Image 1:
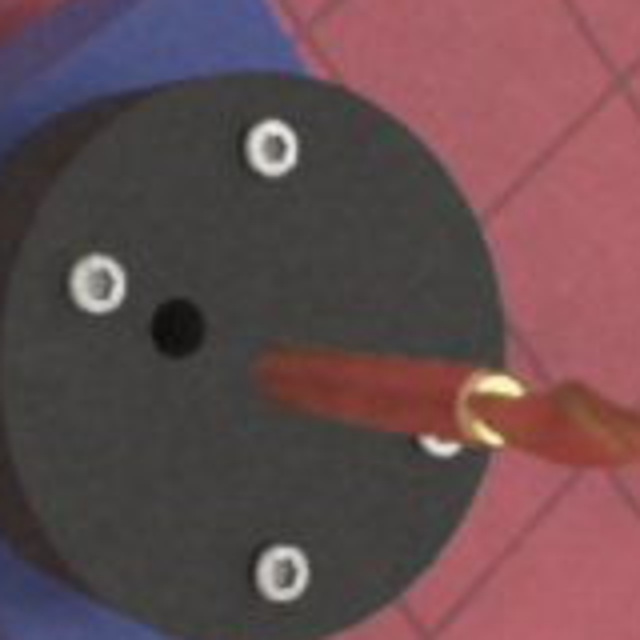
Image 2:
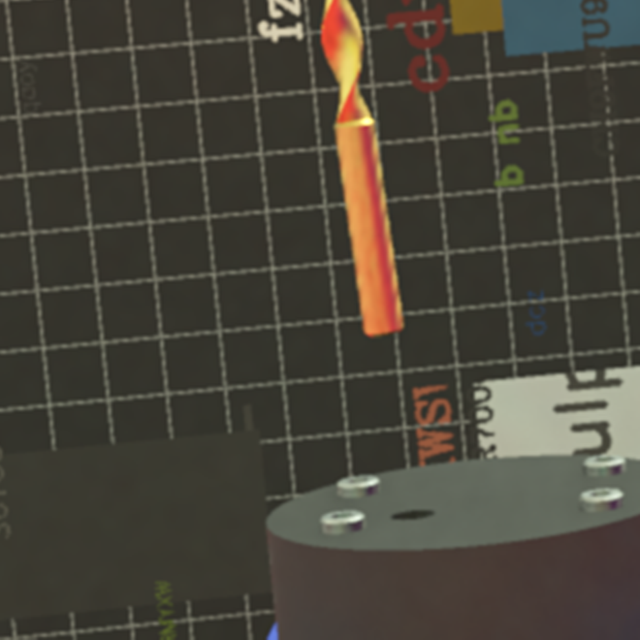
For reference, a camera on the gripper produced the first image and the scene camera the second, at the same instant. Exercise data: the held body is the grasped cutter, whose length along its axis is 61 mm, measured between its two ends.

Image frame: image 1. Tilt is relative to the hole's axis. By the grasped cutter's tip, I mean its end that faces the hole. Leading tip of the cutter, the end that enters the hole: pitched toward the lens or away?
Away
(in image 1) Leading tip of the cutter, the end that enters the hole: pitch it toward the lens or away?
Toward the lens
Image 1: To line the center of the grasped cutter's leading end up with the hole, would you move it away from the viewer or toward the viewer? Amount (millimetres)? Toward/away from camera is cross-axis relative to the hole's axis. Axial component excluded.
Away, 4.1 mm
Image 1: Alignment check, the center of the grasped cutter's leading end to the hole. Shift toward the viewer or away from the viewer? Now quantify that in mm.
Away, 4.1 mm
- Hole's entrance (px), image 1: (178, 328)
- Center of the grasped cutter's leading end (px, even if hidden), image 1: (279, 374)
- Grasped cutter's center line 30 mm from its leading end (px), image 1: (522, 414)
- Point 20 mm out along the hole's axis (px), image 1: (294, 343)
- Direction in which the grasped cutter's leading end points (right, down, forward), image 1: [-0.28, 0.05, 0.96]
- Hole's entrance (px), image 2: (412, 515)
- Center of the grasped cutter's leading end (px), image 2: (384, 332)
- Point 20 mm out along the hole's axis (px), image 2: (398, 363)
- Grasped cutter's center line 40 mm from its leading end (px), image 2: (339, 23)
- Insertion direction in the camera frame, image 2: [0.08, 0.99, 0.11]
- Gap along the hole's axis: 24.9 mm
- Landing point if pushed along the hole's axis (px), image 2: (402, 523)
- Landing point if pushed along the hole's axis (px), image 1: (135, 350)
